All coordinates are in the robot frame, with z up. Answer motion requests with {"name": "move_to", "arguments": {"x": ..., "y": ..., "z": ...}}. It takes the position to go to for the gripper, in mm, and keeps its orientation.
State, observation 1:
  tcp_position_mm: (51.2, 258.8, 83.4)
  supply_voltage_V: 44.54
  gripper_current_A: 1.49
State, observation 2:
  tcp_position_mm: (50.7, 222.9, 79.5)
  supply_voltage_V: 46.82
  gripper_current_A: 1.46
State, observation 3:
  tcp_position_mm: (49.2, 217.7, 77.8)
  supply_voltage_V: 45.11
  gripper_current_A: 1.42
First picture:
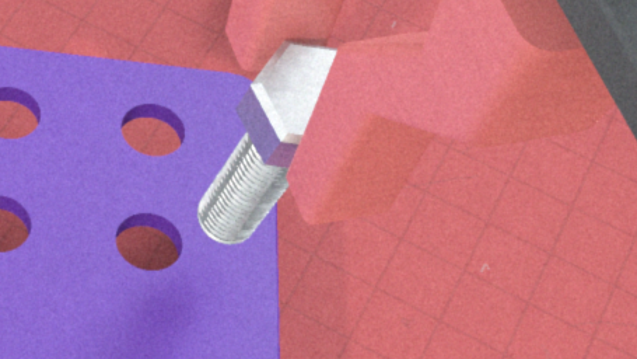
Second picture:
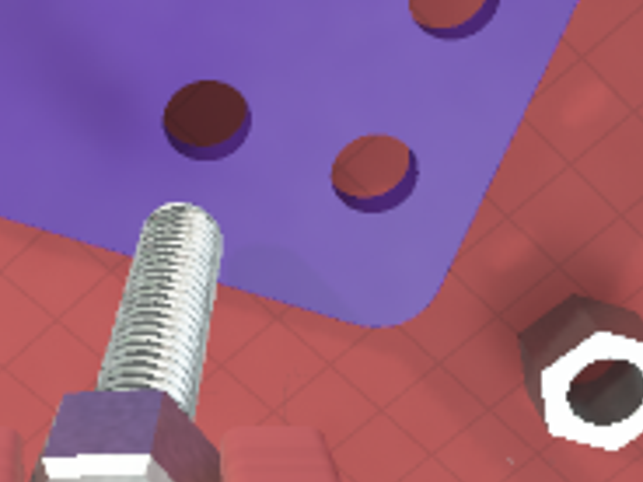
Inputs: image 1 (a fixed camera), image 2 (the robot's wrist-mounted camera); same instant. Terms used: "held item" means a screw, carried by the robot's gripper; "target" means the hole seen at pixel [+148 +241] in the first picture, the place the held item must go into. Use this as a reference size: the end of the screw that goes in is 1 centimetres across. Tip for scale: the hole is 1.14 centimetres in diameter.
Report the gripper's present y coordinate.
217.7 mm
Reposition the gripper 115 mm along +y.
{"name": "move_to", "arguments": {"x": 49.2, "y": 332.7, "z": 77.8}}
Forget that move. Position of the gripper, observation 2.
(50.7, 222.9, 79.5)
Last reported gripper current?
1.42 A
